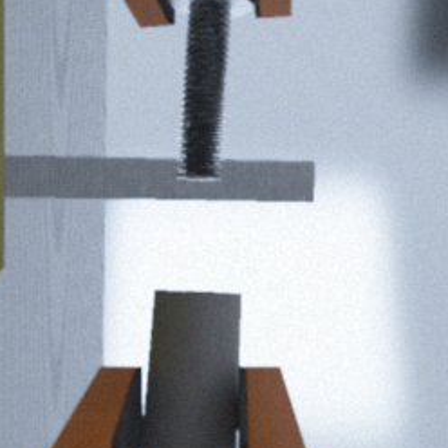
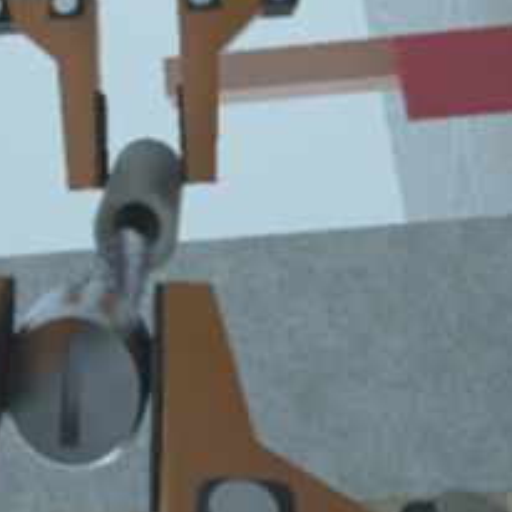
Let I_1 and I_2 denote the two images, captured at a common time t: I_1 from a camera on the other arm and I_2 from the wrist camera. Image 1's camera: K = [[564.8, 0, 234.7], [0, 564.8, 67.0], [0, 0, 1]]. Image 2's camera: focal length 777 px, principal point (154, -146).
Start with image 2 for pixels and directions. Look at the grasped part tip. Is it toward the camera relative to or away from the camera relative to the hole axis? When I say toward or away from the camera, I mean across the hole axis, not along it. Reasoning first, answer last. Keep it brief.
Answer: Image 2: leading end at (126, 257), hole at (135, 231)
Image 1: leading end at (198, 179), hole at (198, 291)
Let g be the gap along the axis, d the offset away from image 2's camera, and s the offset to the right in image 2
s ≈ -0.5 mm
In image 2 it looks 3.6 mm out along the axis: 0.43 g + 0.9 d = 3.6
In image 1 it looks 17.4 mm out along the axis: 1.0 g + 0.01 d + 0.01 s = 17.4
Solving: g = 17.4 mm, d = -4.3 mm
Final answer: toward
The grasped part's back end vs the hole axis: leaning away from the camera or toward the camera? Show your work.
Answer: Leading end at (126, 257)
30 mm back along its center line: (86, 354)
If it were straight, that would be at (93, 395)
The difference has a component of 35.7 px toward the camera
At about 9.22 px/mm, that's 35.7 / 9.22 = 3.9 mm
Its back end leans asin(3.9 / 30) = 7° that way, so its leading end points away from the camera
Final answer: toward
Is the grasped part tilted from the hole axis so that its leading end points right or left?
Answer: right
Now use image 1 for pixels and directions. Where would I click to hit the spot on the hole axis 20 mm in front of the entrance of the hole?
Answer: (205, 169)
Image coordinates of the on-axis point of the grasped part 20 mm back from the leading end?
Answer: (206, 63)
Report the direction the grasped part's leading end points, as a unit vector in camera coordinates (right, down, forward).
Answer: [-0.06, 0.97, -0.22]
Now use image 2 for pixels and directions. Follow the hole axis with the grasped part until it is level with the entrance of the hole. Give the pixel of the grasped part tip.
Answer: (138, 205)
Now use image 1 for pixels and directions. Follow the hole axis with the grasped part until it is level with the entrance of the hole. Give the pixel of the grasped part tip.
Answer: (191, 291)
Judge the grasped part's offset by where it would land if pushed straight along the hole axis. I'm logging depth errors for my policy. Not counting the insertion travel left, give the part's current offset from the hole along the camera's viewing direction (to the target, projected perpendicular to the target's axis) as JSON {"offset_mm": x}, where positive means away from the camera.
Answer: {"offset_mm": -4.3}
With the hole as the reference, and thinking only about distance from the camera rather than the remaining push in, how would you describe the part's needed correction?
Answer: Further from the camera
